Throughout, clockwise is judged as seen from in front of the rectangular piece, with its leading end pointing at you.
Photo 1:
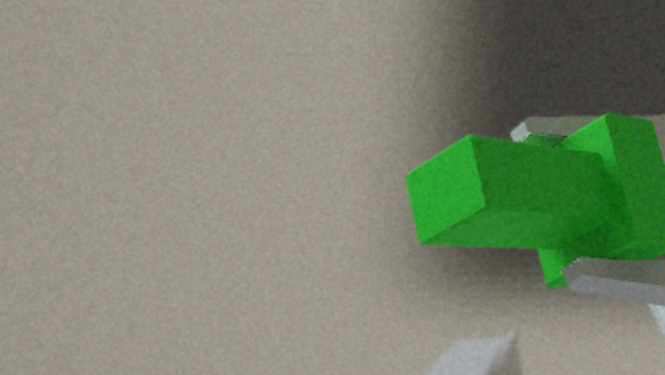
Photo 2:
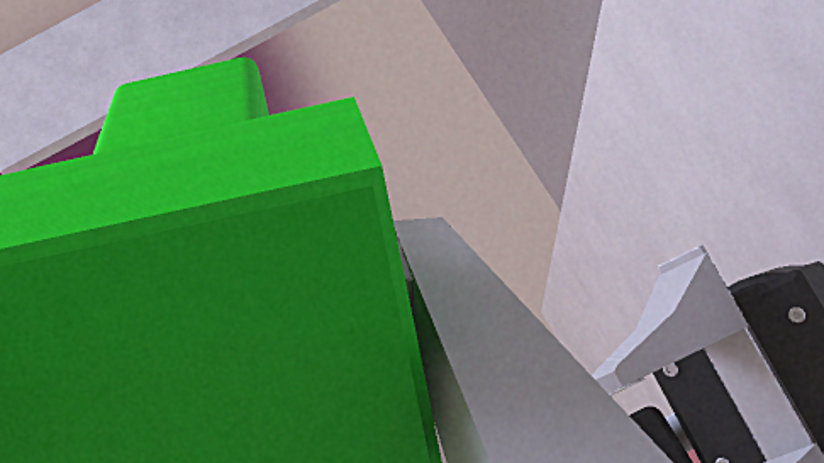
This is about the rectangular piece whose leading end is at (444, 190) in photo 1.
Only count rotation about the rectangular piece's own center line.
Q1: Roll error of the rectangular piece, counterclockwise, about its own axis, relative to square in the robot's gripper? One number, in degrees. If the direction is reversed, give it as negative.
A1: -9
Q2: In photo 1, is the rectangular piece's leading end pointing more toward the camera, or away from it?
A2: toward
